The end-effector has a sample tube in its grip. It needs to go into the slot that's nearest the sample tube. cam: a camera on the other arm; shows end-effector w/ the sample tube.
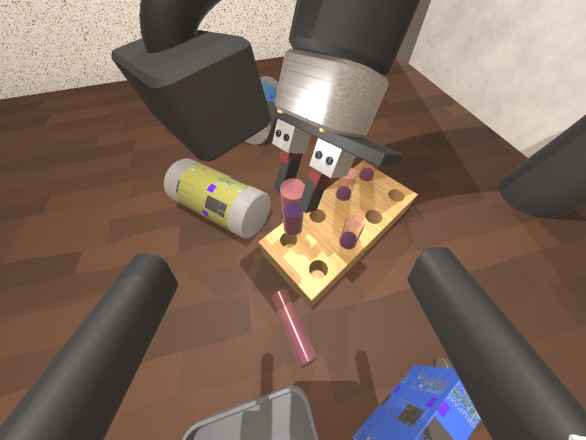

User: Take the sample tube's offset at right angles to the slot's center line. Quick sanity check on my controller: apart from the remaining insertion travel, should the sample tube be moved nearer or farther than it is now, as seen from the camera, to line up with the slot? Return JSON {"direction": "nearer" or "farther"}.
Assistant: {"direction": "farther"}
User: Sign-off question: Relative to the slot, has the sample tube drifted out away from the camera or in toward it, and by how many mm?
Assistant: In toward the camera, 2.7 mm
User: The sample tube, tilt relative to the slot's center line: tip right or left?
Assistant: left
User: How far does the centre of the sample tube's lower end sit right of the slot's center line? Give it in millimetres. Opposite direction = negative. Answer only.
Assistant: 5.4
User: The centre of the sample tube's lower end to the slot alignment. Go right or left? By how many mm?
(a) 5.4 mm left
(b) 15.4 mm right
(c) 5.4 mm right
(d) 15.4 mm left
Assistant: a
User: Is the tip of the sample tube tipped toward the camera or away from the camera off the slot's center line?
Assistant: away
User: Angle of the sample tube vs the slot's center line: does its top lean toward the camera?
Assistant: yes
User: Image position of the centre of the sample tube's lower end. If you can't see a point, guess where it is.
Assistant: (293, 228)
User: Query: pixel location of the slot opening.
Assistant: (288, 239)
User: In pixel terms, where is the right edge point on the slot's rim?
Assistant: (297, 238)
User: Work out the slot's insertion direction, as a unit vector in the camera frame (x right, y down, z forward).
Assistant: [0.04, 0.55, 0.84]
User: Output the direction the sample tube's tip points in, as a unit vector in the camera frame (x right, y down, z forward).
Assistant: [0.00, 0.46, 0.89]
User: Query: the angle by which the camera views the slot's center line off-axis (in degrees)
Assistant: 27°
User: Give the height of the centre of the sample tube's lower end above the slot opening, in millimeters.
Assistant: 25.9 mm
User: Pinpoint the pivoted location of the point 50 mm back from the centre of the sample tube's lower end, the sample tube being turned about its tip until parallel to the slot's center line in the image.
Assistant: (290, 194)
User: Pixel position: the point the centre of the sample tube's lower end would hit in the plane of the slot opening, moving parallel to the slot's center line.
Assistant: (294, 241)
